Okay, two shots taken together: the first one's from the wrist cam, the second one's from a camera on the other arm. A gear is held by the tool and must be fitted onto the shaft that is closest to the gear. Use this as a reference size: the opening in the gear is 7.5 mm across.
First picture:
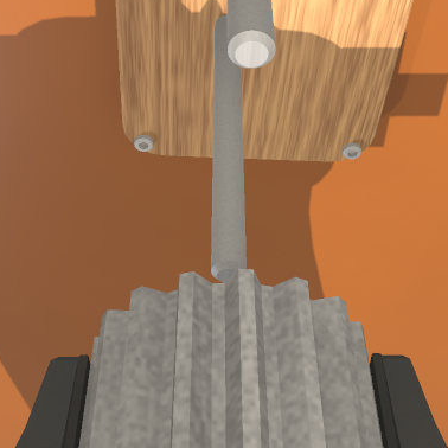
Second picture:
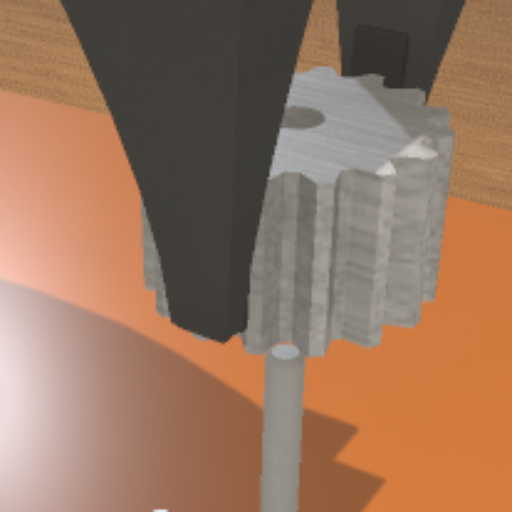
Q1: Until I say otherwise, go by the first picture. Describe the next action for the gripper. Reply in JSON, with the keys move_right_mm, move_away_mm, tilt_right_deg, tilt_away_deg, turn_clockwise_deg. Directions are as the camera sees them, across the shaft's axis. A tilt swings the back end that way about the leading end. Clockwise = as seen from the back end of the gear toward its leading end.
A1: {"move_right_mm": 0.0, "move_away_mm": 0.1, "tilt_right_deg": 0, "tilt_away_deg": 0, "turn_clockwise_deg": 0}
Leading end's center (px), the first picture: (229,346)
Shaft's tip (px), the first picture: (228,276)
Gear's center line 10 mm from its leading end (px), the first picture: (230,416)
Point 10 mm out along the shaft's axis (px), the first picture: (229,334)
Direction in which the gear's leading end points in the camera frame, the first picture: [-0.01, -0.66, 0.75]
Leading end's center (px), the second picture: (288,277)
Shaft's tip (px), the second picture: (285,351)
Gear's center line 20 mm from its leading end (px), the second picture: (294,138)
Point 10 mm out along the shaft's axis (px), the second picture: (288,289)
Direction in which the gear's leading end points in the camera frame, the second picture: [0.01, 0.85, 0.53]
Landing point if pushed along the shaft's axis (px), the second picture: (285,351)
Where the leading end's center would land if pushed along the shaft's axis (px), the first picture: (228,275)
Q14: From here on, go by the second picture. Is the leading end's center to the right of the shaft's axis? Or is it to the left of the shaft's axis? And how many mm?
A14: 0 mm
